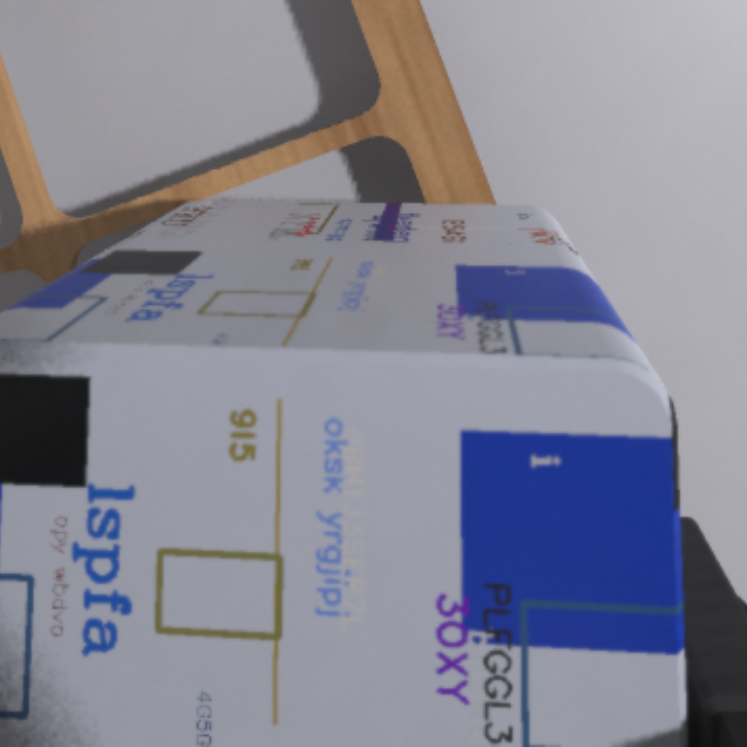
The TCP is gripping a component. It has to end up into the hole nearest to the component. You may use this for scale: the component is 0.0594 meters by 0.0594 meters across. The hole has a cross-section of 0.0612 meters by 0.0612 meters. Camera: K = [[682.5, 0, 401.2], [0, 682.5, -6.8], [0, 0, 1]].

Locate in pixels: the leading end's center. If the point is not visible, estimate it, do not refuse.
(360, 406)

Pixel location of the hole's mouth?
(290, 363)

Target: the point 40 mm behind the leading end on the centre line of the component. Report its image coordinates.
(306, 637)

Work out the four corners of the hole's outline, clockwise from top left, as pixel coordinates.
(60, 252), (398, 126), (528, 478), (181, 604)

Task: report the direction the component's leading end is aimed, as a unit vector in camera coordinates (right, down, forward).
[0.06, 0.08, 0.99]

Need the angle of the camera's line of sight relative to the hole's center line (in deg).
28°

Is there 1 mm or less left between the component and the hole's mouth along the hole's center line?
no

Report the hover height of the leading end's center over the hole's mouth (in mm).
12.4 mm

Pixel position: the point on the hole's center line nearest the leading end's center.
(274, 405)

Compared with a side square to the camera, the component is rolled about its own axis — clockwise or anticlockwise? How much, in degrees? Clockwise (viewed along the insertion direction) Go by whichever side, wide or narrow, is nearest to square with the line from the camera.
anticlockwise, 14°

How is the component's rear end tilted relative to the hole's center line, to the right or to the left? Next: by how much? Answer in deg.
left, 3°

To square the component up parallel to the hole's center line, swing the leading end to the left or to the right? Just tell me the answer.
left

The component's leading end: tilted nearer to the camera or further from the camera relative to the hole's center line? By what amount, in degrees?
further, 2°

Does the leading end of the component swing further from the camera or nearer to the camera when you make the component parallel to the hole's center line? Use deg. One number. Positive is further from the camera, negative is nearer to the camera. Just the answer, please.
-2

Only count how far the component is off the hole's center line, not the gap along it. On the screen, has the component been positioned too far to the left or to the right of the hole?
It has been positioned too far to the right.

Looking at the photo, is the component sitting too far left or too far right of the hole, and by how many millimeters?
Too far right, 12.4 mm

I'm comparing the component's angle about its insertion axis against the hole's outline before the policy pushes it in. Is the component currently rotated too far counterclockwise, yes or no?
No.

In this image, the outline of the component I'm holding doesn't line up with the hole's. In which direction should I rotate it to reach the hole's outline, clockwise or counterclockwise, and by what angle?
Counterclockwise, 20°.

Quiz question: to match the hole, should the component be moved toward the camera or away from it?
Away from it

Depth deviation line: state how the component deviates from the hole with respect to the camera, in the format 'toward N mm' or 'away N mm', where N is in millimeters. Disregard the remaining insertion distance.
toward 3.4 mm
